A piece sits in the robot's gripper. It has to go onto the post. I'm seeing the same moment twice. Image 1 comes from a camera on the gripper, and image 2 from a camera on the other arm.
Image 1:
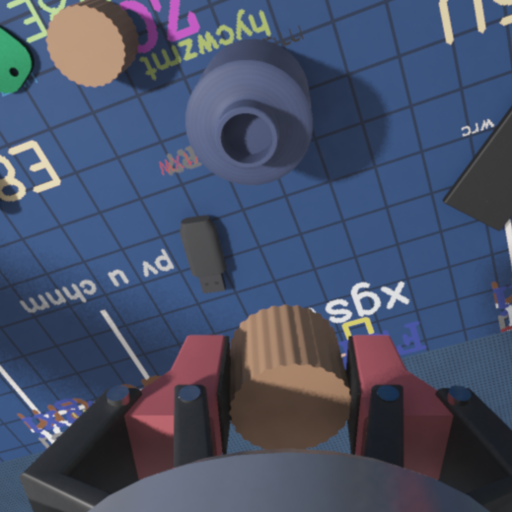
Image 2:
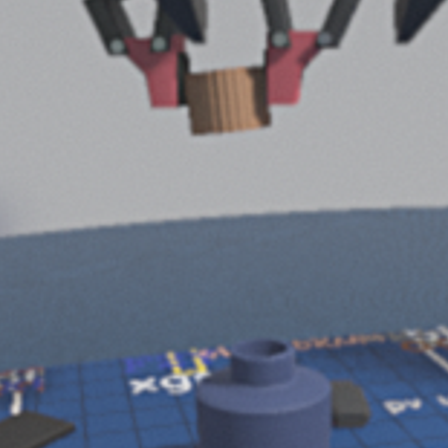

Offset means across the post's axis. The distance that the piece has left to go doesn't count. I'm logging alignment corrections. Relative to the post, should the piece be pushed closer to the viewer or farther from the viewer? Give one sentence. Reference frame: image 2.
It should be pushed closer to the viewer.
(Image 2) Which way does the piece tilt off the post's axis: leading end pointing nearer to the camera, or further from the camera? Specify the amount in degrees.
nearer, 1°
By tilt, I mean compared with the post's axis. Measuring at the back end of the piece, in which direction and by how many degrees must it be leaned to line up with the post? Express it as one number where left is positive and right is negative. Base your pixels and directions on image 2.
-5°
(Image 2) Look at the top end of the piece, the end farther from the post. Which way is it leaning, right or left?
Left
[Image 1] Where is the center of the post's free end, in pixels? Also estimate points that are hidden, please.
x=246, y=139
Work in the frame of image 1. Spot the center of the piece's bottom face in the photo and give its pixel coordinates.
x=283, y=348
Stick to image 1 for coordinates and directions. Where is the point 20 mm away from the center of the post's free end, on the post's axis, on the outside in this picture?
x=242, y=159
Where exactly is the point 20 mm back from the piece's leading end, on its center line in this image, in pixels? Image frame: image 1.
x=290, y=402
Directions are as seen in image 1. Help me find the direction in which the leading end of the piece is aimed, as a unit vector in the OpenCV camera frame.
[-0.09, -0.53, 0.84]
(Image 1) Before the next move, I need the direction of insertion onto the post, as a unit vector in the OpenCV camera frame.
[0.00, -0.53, 0.85]
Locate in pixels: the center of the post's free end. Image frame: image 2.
x=261, y=348
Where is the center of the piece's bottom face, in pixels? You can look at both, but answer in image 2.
x=231, y=130
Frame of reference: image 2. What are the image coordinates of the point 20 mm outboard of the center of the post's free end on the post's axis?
x=260, y=292
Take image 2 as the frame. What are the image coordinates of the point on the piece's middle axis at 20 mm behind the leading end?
x=225, y=76
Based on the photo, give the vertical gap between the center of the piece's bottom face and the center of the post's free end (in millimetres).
72.4 mm
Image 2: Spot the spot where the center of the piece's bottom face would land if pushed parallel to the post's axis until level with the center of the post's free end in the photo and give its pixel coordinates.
x=236, y=319
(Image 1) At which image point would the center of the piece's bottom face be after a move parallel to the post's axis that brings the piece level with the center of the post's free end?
x=285, y=225
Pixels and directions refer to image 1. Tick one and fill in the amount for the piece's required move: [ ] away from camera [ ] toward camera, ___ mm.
Toward camera, 33.1 mm
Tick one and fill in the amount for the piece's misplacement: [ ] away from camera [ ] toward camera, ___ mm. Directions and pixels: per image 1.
Away from camera, 33.1 mm
